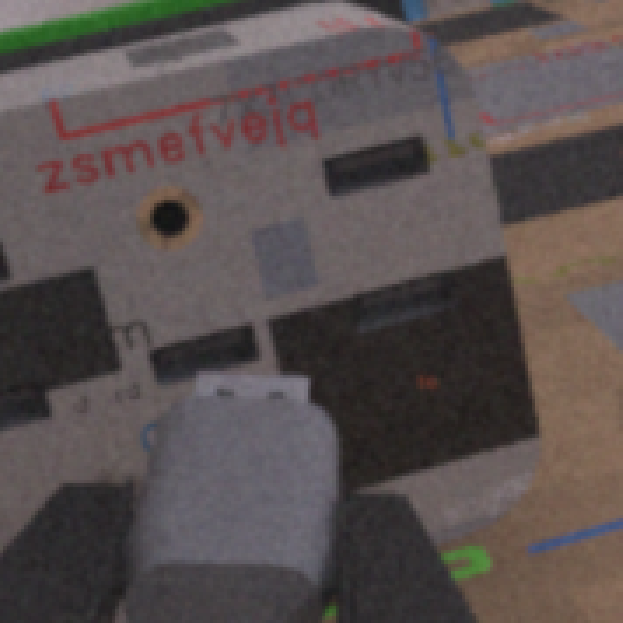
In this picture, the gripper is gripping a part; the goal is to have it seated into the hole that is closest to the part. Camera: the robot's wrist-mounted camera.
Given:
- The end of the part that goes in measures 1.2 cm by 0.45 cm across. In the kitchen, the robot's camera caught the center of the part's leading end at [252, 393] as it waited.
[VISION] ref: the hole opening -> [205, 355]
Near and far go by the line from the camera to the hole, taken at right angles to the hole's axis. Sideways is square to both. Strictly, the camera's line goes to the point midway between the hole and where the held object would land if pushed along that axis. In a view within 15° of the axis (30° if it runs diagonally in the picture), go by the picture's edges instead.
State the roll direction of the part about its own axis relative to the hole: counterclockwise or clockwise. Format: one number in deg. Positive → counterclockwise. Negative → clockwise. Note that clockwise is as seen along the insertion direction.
-15.0
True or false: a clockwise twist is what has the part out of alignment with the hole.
True
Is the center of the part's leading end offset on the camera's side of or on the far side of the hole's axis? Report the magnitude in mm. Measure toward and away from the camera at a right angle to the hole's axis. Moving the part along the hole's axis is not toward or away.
2.5 mm to the far side
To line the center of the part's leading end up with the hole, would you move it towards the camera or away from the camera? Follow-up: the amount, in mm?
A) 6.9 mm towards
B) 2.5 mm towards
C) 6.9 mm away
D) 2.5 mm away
B
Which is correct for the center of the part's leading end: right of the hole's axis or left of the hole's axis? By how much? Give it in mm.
3.0 mm right
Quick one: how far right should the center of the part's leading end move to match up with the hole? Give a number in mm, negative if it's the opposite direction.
-3.0
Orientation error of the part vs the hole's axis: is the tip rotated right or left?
Right
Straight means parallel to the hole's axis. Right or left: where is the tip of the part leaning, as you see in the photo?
right
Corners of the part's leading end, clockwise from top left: [197, 371], [309, 376], [307, 414], [196, 410]
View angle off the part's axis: 22.2 degrees
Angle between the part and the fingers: 1.4 degrees
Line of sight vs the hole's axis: 18.6 degrees
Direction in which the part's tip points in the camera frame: [-0.09, -0.33, 0.94]
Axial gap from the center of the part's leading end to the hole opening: 11.2 mm
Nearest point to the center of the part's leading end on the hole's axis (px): [218, 385]
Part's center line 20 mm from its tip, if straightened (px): [284, 458]
